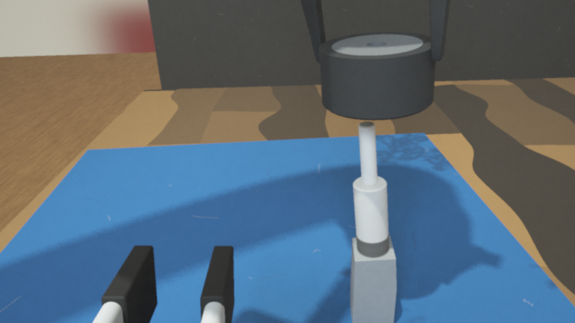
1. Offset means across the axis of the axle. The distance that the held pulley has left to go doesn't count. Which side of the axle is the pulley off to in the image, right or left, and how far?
Right, 4.2 mm

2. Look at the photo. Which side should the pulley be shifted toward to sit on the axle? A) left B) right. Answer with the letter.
A

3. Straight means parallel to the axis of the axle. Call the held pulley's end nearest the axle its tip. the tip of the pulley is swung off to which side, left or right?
left

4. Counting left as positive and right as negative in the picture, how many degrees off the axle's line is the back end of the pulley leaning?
-2°
